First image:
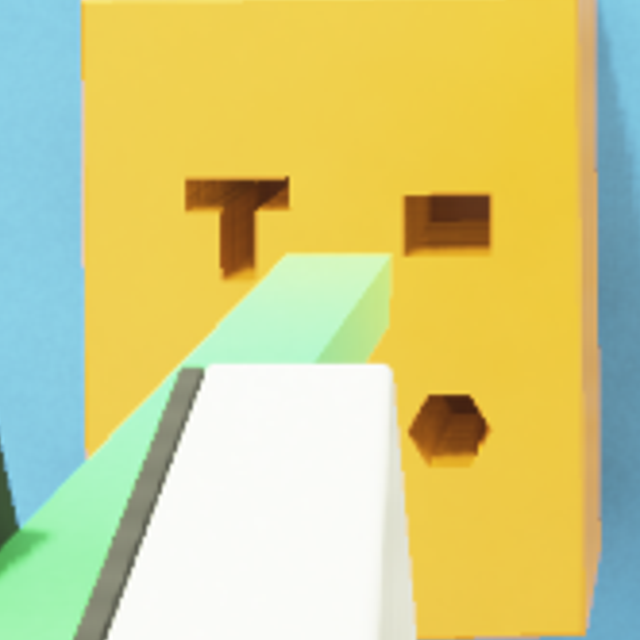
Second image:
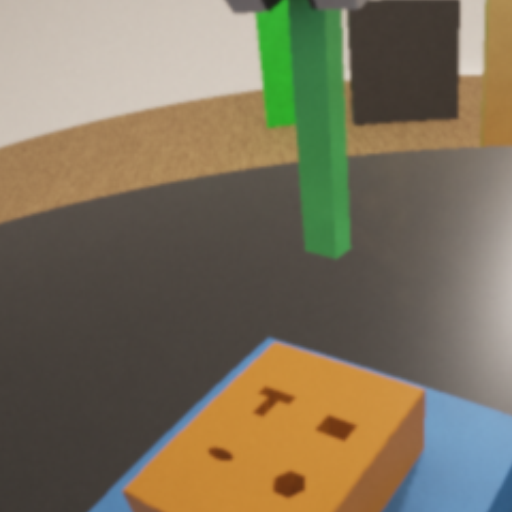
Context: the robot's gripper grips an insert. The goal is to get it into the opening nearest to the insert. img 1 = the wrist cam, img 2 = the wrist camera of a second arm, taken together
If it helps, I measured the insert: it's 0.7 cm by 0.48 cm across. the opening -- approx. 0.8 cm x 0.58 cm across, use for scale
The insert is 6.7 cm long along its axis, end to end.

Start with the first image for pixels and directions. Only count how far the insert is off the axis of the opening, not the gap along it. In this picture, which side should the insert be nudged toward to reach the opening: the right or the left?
It should be nudged toward the right.
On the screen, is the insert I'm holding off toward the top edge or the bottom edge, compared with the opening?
top
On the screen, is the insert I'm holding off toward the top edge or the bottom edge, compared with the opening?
top
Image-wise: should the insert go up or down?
Down
